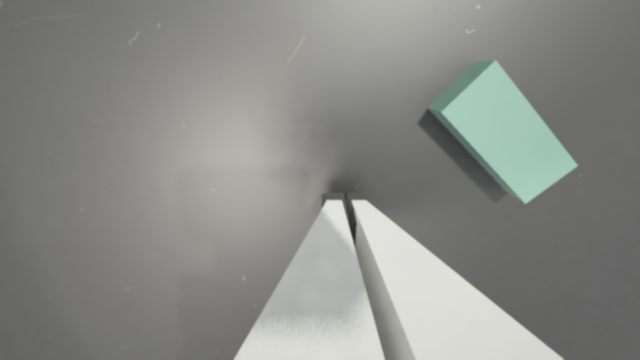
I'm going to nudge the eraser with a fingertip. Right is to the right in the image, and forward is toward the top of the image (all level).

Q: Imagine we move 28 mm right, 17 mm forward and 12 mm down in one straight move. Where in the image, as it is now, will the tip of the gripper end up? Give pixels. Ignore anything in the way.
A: (406, 165)

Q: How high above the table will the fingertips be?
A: -6 mm

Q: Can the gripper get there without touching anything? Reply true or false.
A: false
